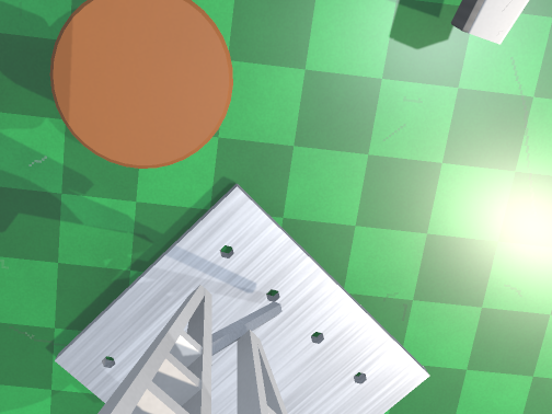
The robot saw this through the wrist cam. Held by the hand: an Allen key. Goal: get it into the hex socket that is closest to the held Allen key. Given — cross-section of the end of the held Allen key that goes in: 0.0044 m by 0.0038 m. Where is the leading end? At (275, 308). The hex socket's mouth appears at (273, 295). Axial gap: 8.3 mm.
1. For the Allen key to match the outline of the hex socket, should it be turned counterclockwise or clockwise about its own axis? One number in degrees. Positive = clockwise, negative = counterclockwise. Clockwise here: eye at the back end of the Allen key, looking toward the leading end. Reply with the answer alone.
0

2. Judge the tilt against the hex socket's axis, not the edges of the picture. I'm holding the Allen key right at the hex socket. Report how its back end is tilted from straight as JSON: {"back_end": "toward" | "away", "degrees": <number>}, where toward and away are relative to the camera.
{"back_end": "toward", "degrees": 22}

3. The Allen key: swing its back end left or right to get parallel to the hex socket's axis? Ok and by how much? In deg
Right, 20°

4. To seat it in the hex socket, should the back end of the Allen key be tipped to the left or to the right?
right
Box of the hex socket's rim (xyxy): [266, 289, 279, 301]
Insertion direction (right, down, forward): [-0.01, -0.22, 0.98]
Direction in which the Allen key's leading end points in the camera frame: [0.40, 0.07, 0.91]
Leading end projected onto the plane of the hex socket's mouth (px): (273, 295)
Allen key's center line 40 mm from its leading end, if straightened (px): (294, 393)
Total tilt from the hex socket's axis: 29°
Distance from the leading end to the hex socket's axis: 0 mm
